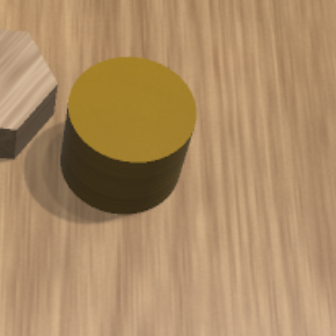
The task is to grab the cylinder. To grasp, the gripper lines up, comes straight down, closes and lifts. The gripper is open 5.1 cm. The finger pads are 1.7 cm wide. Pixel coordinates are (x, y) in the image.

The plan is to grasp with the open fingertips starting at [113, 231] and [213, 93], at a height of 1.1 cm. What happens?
It's held firmly, and lifts cleanly.
